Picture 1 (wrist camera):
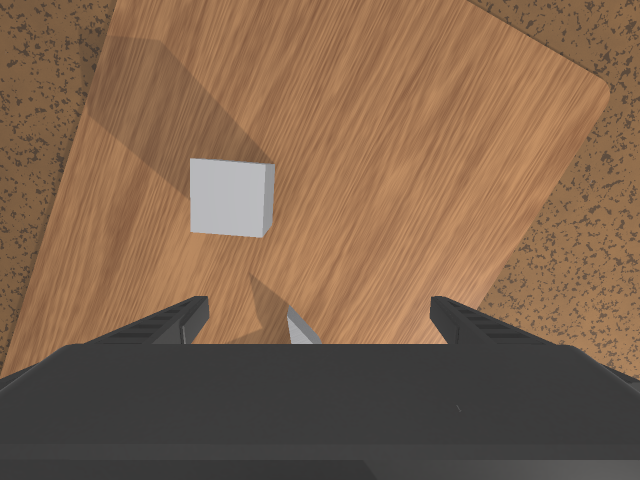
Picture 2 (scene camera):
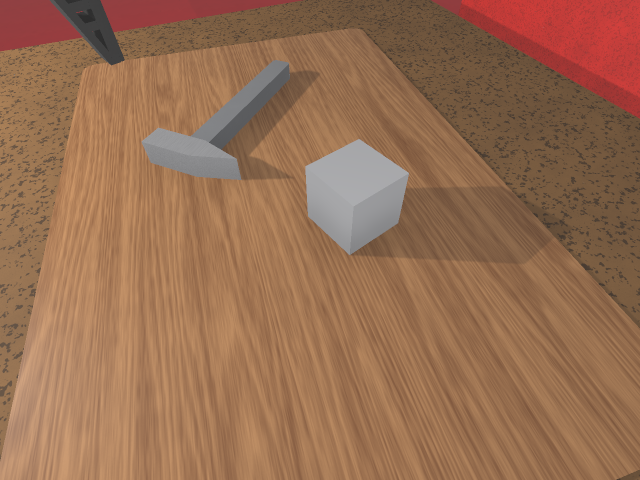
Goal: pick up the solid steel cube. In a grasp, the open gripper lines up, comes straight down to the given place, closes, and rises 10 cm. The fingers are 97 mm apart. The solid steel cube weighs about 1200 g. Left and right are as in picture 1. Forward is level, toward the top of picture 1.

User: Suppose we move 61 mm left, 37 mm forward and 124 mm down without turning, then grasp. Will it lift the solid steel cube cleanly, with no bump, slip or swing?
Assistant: Yes.

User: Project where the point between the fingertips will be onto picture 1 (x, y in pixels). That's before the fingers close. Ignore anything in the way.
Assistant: [240, 195]

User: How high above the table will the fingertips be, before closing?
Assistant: 34 mm

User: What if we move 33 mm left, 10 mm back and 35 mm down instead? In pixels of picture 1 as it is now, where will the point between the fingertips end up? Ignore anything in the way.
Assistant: [260, 297]

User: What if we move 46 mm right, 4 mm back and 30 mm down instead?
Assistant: [407, 289]
